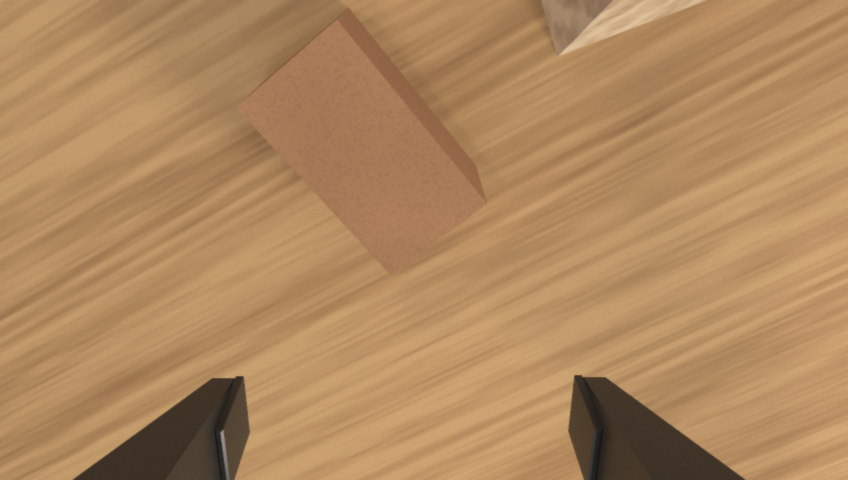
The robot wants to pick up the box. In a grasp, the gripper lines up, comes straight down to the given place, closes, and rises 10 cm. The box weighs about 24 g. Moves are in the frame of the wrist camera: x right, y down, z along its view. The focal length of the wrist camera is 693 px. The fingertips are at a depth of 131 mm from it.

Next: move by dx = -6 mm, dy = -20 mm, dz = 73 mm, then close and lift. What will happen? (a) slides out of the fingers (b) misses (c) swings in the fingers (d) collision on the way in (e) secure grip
b

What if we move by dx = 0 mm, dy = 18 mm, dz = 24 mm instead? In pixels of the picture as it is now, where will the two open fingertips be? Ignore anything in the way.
[275, 457] and [547, 456]

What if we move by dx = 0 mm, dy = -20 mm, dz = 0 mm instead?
[247, 296] and [570, 296]
